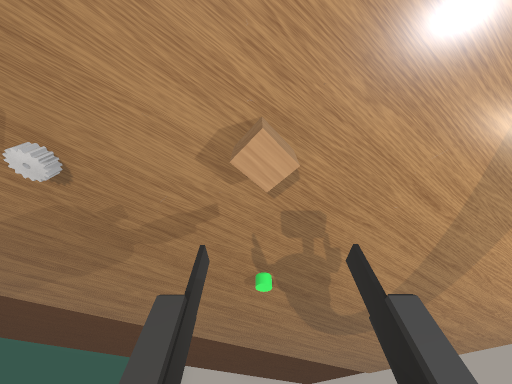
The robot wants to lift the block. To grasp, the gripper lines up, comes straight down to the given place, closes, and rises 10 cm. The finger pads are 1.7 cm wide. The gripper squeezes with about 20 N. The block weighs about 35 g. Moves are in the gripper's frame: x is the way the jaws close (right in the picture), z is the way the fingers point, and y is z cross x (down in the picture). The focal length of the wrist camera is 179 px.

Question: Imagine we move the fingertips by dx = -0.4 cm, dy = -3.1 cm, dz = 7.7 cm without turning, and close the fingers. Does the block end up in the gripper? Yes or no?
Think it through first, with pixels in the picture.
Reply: Open fingertips: (216, 159) and (318, 157)
Their height above the table: 1.8 cm
Way in: clear.
The fingers overlap it by 1.6 cm from their tips.
Width at the pads: 5.7 cm
Once gripped, the pads press on it head-on.
Weight: about 35 g
Center of mass: (264, 155), 0.3 cm horizontally from the middle of where it's gripped
The pads can hold that.
Answer: Yes

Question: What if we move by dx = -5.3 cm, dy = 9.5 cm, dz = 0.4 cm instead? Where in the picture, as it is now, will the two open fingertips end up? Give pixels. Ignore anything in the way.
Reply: (172, 308) and (264, 308)

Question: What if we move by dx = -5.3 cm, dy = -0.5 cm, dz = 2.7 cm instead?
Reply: (146, 218) and (265, 217)

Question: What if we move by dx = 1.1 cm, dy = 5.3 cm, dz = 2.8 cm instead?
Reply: (236, 261) and (333, 261)

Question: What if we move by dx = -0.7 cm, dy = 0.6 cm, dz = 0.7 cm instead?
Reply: (201, 250) and (332, 249)
